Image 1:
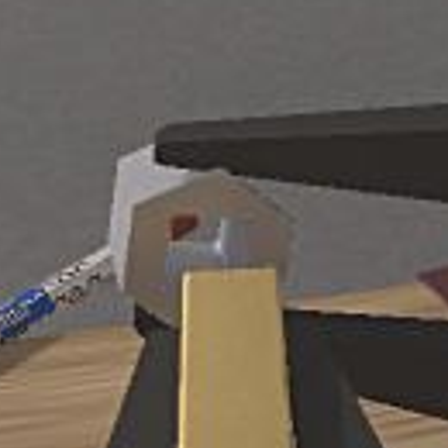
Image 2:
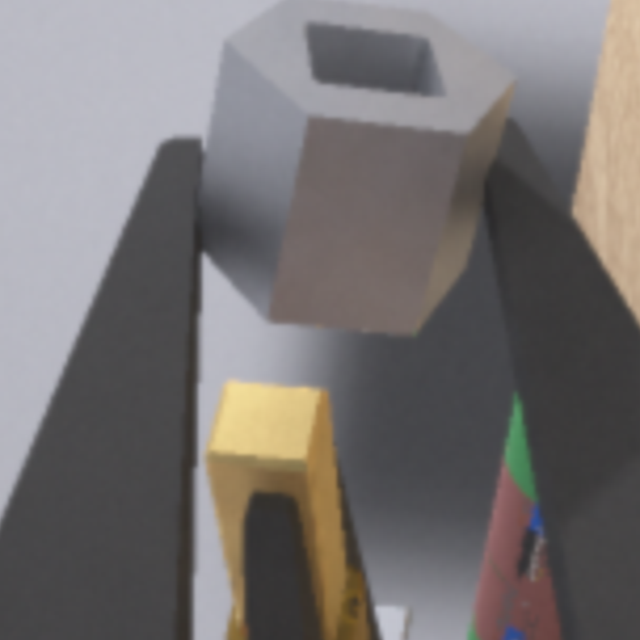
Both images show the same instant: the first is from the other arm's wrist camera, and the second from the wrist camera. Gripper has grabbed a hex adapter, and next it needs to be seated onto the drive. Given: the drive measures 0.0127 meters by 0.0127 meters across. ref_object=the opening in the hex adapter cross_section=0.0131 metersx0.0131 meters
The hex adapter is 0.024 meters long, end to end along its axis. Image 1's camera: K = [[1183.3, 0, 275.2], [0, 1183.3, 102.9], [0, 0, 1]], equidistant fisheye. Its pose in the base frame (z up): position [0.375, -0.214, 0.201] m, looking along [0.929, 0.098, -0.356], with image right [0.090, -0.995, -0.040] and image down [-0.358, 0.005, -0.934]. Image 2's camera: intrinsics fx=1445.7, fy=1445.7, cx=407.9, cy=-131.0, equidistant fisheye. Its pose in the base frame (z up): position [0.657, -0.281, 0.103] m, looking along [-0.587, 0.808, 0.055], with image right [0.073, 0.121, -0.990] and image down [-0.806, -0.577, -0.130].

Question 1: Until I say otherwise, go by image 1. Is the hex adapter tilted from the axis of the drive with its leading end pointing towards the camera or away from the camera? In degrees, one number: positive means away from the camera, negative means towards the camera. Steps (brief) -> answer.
Leading end at (207, 256)
20 mm back along its center line: (189, 214)
If it were straight, that would be at (208, 189)
The difference has a component of 21.8 px away from the camera
At about 4.96 px/mm, that's 21.8 / 4.96 = 4.4 mm
Its back end leans asin(4.4 / 20) = 13° that way, so its leading end points towards the camera
Answer: -13
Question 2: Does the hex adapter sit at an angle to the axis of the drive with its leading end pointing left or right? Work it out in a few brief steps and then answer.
Leading end at (207, 256)
20 mm back along its center line: (189, 214)
If it were straight, that would be at (208, 189)
The difference has a component of 19.5 px left
At about 5.85 px/mm, that's 19.5 / 5.85 = 3.3 mm
Its back end leans asin(3.3 / 20) = 9° that way, so its leading end points right
Answer: Right
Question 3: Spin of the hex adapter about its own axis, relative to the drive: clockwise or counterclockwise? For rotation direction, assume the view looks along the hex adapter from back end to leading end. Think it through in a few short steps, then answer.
Across its leading end, its midline runs from (126, 250) to (287, 263)
Matched to the drive, that would run from (126, 267) to (288, 245)
So it's rolled about 13° counterclockwise
Answer: Counterclockwise
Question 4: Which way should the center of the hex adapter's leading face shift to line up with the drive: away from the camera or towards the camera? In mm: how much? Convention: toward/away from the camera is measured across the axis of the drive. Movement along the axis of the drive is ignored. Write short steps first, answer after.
Image 1: leading end at (207, 256), drive at (233, 303)
Image 2: leading end at (329, 256), drive at (266, 420)
Let g be the gap along the axis, d the offset away from image 1's camera, and s the offset to the right in image 1
s ≈ -3.6 mm
In image 1 it looks 7.4 mm out along the axis: 0.6 g - 0.8 d - 0.02 s = 7.4
In image 2 it looks 9.0 mm across the axis (right is positive): 0.97 d - 0.23 s = 9.0
Solving: g = 23.4 mm, d = 8.4 mm
Answer: Towards, 8.4 mm
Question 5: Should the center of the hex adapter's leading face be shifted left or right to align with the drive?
Right
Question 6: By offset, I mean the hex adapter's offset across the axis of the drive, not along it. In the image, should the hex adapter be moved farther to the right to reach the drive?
Yes
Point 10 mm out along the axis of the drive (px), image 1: (232, 261)
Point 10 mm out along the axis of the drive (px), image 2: (258, 362)
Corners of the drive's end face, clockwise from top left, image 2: (230, 382), (320, 390), (305, 460), (210, 451)
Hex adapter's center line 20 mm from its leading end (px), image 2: (365, 94)
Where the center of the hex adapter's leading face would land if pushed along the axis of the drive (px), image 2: (341, 400)
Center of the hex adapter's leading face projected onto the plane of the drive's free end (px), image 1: (207, 351)
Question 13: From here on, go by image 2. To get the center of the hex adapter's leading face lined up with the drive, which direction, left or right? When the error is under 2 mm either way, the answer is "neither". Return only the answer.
Left
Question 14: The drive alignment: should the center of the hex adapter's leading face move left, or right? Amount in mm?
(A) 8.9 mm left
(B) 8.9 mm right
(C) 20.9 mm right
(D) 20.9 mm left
A
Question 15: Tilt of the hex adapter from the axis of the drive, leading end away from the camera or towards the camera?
Towards
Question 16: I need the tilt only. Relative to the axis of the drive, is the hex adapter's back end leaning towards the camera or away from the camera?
Away
